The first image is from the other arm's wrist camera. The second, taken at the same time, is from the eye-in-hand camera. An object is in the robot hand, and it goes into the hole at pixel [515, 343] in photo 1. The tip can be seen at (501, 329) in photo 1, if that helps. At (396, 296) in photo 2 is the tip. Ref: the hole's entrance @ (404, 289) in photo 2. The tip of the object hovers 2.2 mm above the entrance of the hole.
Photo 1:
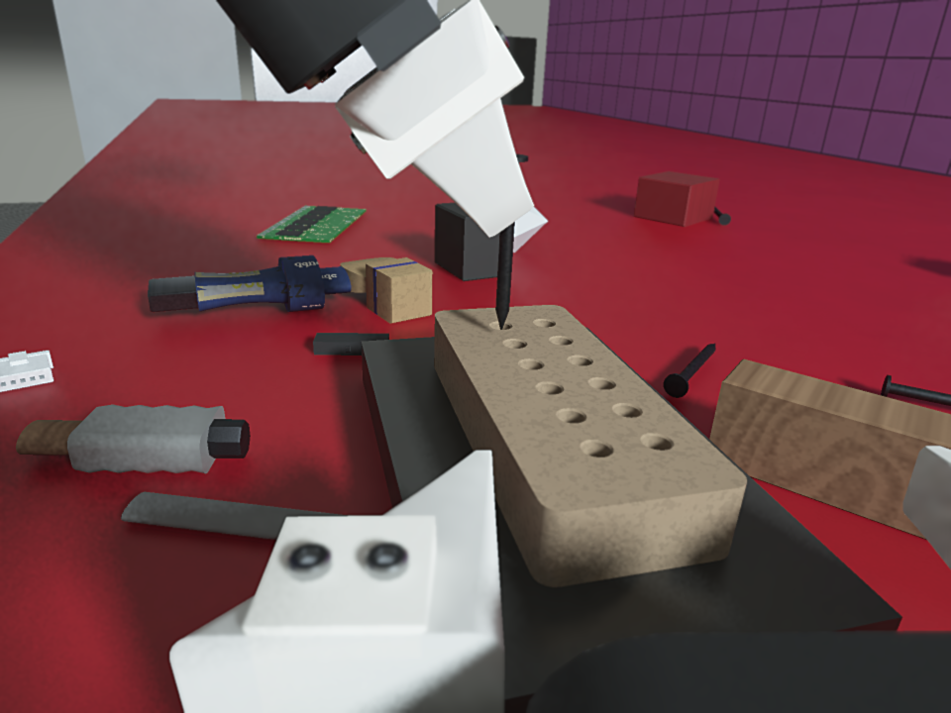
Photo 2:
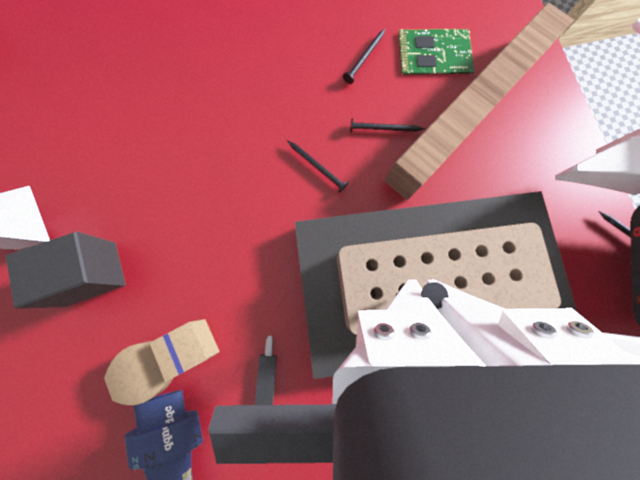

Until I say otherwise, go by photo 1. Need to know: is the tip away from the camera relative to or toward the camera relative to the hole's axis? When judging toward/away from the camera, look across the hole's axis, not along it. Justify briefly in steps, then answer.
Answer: Photo 1: tip at (501, 329), hole at (515, 343)
Photo 2: tip at (396, 296), hole at (404, 289)
Let g be the gap along the axis, d the offset away from photo 1's camera, and s the offset to the right in photo 1
s ≈ -3.9 mm
In photo 1 it looks 3.5 mm out along the axis: 0.92 g + 0.39 d = 3.5
In photo 2 it looks -4.0 mm out along the axis: 0.28 g - 0.92 d + 0.29 s = -4.0
Solving: g = 2.2 mm, d = 3.8 mm
=> Away
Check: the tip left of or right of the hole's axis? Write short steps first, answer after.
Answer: Tip at (501, 329), hole at (515, 343)
Gap along the axis ≈ 2.2 mm
Pushed straight in, it lands at (500, 337)
Its miss has a component of 14.6 px left
Scale that way ≈ 3.76 px/mm
Offset = 14.6 / 3.76 = 3.9 mm
=> Left
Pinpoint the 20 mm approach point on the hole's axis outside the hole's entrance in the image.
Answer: (520, 270)
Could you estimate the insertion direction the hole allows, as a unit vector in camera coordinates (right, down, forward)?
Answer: [-0.04, 0.91, 0.41]
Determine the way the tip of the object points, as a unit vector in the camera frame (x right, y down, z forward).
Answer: [-0.04, 0.91, 0.41]
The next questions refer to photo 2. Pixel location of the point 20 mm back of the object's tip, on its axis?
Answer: (410, 296)
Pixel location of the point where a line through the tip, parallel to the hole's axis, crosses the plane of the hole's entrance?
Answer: (394, 296)
